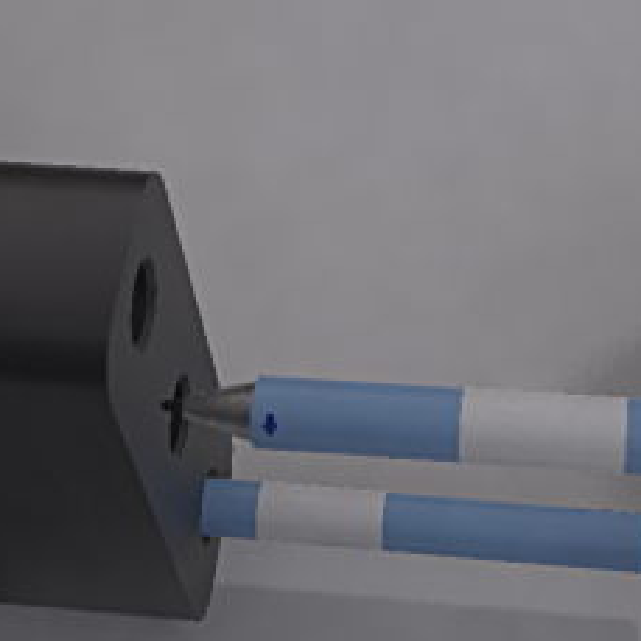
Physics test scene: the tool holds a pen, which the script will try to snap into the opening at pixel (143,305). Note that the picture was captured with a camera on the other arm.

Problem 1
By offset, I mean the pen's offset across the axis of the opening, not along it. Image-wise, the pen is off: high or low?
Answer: Low
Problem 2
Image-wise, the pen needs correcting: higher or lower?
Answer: Higher
